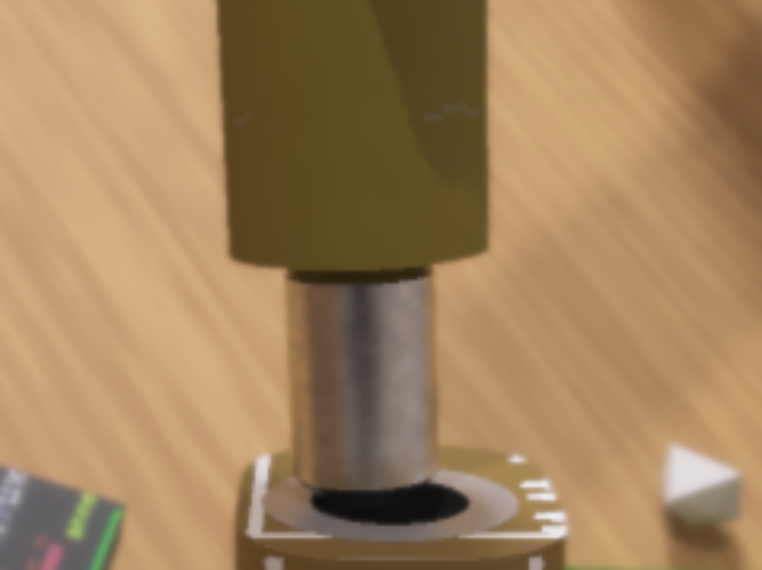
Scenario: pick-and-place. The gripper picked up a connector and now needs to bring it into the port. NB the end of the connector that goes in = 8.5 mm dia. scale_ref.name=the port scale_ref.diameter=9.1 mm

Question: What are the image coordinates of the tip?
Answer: (366, 489)
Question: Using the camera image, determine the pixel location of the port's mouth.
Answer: (389, 501)
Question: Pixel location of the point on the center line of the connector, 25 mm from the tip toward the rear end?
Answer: (352, 48)
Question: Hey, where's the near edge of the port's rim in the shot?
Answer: (390, 526)
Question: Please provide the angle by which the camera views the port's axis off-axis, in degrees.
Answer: 73°
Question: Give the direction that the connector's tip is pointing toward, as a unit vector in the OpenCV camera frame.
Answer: [0.04, 0.97, 0.23]
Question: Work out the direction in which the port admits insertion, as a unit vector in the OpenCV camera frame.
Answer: [0.00, 0.97, 0.23]
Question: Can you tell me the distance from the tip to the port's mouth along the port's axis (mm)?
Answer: 0.3 mm
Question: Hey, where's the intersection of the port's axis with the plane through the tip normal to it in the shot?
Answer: (389, 496)
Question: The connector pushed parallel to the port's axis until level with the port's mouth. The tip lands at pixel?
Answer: (365, 494)
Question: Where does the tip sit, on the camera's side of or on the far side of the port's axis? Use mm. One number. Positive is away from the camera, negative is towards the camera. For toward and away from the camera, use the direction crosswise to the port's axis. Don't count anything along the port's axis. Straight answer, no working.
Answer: 1.4
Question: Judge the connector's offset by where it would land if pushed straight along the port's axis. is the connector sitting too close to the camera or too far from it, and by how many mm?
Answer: too far from the camera, 1.4 mm
